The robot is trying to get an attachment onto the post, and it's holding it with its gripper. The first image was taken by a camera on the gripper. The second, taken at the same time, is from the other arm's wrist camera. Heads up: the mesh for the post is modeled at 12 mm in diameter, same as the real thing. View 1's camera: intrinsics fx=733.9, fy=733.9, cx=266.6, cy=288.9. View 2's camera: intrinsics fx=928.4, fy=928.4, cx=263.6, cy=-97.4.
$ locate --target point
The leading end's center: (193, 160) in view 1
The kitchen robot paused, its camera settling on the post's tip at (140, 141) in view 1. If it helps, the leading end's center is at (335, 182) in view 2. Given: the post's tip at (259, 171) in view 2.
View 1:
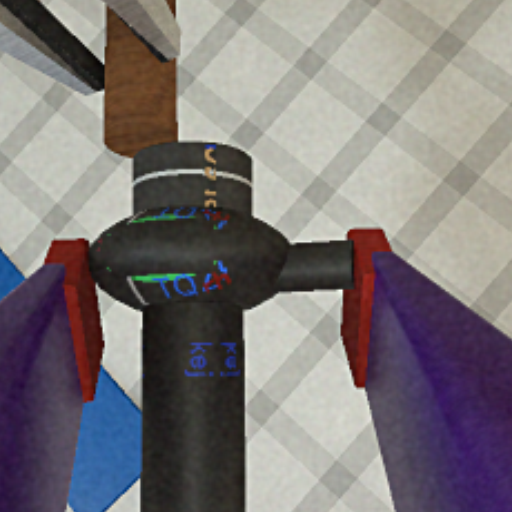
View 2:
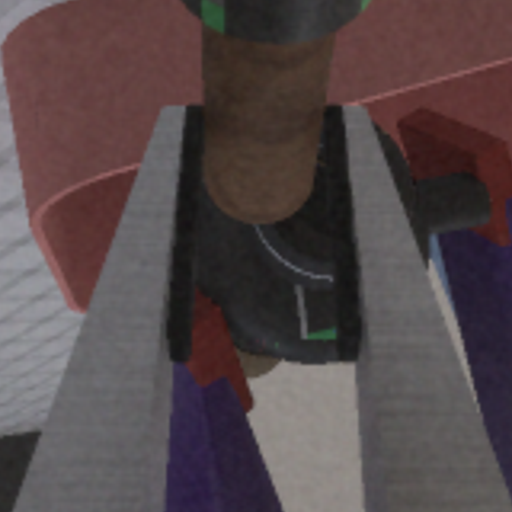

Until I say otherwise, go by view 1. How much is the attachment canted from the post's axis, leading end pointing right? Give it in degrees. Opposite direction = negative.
1
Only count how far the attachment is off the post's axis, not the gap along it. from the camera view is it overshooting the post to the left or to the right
to the right
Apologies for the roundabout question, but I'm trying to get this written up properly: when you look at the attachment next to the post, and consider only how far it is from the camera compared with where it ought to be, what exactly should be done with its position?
Move it farther from the camera
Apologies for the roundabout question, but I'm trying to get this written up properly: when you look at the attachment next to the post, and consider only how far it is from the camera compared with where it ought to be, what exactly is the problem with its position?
It's too close to the camera
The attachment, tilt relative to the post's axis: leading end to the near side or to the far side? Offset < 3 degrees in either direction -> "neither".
Near side
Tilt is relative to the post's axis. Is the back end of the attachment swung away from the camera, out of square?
Yes
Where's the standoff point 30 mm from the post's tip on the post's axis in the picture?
(139, 318)
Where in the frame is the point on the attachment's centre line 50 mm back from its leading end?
(193, 487)
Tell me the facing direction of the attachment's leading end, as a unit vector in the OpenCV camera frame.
[-0.02, -0.99, 0.14]
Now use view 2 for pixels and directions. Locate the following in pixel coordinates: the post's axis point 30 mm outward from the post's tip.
(251, 285)
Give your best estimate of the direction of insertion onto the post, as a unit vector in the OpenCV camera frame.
[0.04, -0.71, -0.71]
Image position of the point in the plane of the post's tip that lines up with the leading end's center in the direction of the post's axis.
(340, 158)
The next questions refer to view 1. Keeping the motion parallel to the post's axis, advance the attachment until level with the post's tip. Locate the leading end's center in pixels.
(192, 130)
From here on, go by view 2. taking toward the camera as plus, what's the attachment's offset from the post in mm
-3.0 mm
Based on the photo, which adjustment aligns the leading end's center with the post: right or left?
Left
